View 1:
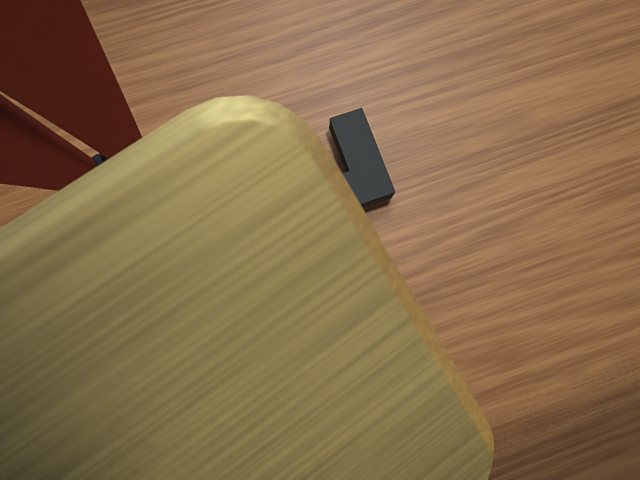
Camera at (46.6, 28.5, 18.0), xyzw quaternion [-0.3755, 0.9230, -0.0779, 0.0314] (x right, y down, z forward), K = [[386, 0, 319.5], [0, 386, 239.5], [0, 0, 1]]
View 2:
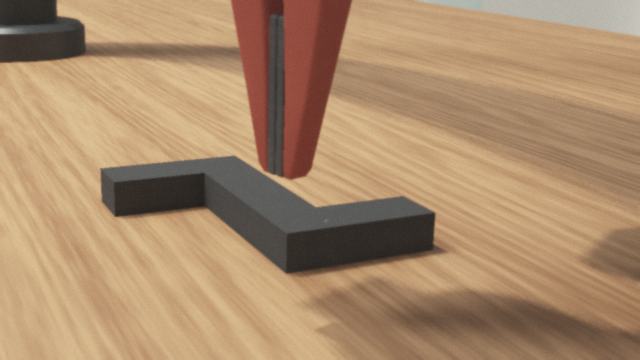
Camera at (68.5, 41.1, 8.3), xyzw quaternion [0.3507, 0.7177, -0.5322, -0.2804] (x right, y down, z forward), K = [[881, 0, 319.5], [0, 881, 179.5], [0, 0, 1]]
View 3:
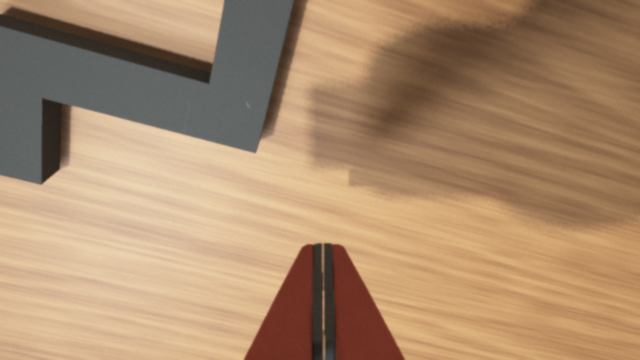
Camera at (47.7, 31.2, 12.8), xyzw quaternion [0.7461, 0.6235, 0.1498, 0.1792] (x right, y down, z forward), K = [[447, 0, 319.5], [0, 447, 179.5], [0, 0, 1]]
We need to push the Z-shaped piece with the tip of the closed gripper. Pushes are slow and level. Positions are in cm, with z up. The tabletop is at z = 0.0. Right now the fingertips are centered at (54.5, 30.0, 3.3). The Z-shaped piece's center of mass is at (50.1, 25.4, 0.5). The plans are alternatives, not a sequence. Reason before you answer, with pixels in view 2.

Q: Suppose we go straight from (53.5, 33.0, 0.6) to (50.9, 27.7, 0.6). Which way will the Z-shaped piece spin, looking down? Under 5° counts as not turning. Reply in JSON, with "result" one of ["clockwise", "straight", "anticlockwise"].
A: Center of mass: (256, 206)
Path: (424, 314) to (300, 227)
Looking along the push, its line passes 0.3 cm right of the center of mass.
That leaves almost no lever to turn it.
Answer: {"result": "straight"}

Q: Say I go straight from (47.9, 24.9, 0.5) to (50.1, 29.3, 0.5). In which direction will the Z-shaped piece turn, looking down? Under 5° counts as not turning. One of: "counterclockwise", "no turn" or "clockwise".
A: Center of mass: (256, 206)
Path: (289, 187) to (368, 237)
Looking along the push, its line passes 1.7 cm left of the center of mass.
Pushing on the left turns it clockwise.
Answer: clockwise

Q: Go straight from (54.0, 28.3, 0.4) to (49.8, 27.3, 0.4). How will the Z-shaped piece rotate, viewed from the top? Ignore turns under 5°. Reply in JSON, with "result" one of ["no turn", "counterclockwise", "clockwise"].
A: Center of mass: (256, 206)
Path: (240, 274) to (312, 222)
Looking along the push, its line passes 1.8 cm right of the center of mass.
Pushing on the right turns it counterclockwise.
Answer: {"result": "counterclockwise"}

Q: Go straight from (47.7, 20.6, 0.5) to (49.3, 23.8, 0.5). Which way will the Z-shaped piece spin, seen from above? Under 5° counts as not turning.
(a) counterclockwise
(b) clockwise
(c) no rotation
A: Center of mass: (256, 206)
Path: (194, 161) to (232, 189)
The line of the push goes through the center of mass.
That leaves almost no lever to turn it.
Answer: c

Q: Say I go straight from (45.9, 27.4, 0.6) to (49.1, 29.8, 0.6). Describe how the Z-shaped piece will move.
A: Center of mass: (256, 206)
Path: (392, 188) to (404, 230)
Looking along the push, its line passes 4.1 cm left of the center of mass.
Pushing on the left turns it clockwise.
Answer: It slides, and turns clockwise by about 15° (seen from above).
